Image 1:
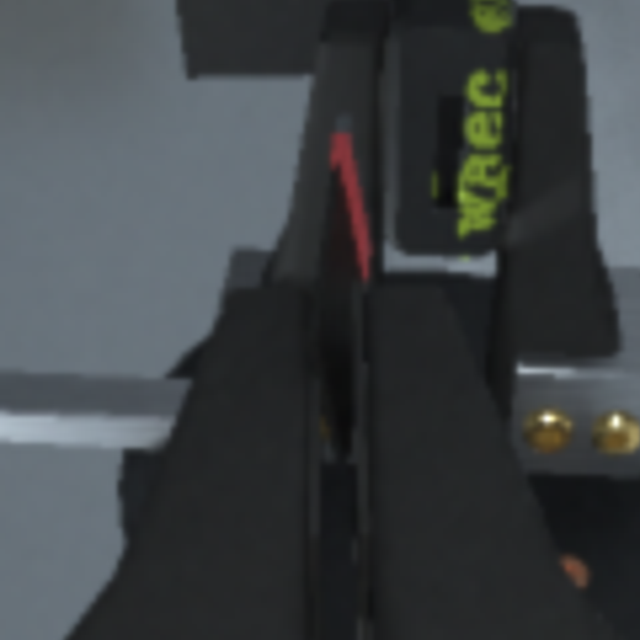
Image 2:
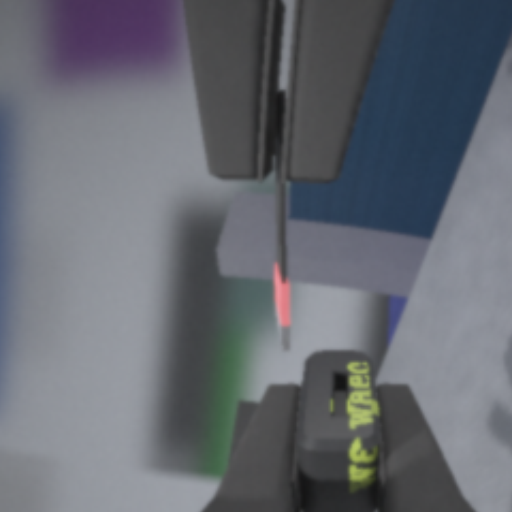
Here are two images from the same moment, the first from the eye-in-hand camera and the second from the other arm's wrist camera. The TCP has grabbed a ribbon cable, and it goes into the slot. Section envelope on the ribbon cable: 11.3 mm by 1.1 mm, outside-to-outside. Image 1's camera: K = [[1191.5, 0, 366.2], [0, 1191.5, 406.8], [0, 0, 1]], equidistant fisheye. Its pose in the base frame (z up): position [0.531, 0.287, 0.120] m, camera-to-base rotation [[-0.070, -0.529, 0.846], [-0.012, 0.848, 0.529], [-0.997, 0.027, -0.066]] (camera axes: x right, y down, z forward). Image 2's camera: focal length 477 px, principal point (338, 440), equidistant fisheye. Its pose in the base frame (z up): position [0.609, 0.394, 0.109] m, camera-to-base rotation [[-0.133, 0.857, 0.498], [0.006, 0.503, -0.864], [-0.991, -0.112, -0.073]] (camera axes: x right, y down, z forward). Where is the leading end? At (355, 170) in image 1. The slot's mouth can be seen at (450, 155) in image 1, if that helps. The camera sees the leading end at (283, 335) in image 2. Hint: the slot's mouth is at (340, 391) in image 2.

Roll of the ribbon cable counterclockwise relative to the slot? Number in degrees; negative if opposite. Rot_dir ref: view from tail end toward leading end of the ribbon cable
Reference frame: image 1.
10

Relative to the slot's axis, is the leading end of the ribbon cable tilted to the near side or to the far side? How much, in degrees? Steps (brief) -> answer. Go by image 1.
Leading end at (355, 170)
30 mm back along its center line: (333, 365)
If it were straight, that would be at (323, 384)
The difference has a component of 19.5 px to the near side
At about 11.11 px/mm, that's 19.5 / 11.11 = 1.8 mm
Its tail end leans asin(1.8 / 30) = 3° that way, so its leading end points to the far side
=> Far side, 3°

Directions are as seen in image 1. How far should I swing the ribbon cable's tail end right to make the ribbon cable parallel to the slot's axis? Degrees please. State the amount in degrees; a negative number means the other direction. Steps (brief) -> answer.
Leading end at (355, 170)
30 mm back along its center line: (333, 365)
If it were straight, that would be at (323, 384)
The difference has a component of 9.1 px right
At about 14.43 px/mm, that's 9.1 / 14.43 = 0.6 mm
Its tail end leans asin(0.6 / 30) = 1° that way, so its leading end points left
=> -1

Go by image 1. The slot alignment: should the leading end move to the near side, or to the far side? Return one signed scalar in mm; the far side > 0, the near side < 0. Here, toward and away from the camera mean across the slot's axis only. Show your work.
Image 1: leading end at (355, 170), slot at (450, 155)
Image 2: leading end at (283, 335), slot at (340, 391)
Let g be the gap along the axis, d the offset away from image 1's camera, and s the offset to the right in image 1
s ≈ -8.7 mm
In image 1 it looks 1.5 mm out along the axis: 0.48 g + 0.87 d + 0.07 s = 1.5
In image 2 it looks 8.5 mm out along the axis: 0.83 g - 0.55 d - 0.02 s = 8.5
Solving: g = 8.5 mm, d = -2.3 mm
=> 2.3

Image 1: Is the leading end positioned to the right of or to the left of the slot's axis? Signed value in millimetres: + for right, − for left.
-8.7

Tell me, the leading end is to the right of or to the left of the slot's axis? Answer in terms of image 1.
Left

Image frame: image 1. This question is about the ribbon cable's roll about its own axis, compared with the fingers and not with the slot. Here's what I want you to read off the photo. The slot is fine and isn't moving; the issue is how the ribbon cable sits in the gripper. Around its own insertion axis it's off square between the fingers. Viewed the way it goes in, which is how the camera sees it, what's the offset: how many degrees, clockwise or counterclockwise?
10 degrees counterclockwise

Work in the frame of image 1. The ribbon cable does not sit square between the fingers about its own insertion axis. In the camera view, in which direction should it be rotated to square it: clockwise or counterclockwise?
Clockwise
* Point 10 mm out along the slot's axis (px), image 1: (449, 208)
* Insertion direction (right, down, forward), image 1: [0.07, -0.66, 0.75]
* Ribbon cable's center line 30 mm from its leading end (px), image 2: (279, 131)
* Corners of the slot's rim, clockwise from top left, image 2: (333, 370), (347, 370), (348, 415), (332, 415)
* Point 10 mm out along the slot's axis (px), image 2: (340, 333)
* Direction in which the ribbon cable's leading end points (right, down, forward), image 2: [-0.02, 0.81, 0.59]
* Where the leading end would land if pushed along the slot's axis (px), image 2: (286, 382)
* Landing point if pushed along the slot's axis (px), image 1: (361, 127)

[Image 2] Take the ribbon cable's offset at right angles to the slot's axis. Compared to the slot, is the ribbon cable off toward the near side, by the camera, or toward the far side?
Toward the far side, 3.2 mm.

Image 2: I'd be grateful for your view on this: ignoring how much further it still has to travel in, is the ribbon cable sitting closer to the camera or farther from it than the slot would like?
farther
